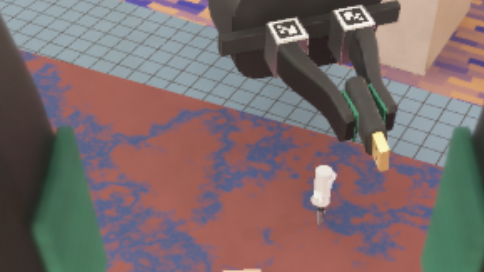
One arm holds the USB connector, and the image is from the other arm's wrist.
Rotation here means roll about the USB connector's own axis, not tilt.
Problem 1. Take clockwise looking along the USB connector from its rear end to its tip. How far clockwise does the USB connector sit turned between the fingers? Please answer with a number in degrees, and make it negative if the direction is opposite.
+9
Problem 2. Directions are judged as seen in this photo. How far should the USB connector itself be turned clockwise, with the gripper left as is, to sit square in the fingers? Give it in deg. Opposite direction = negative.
+9
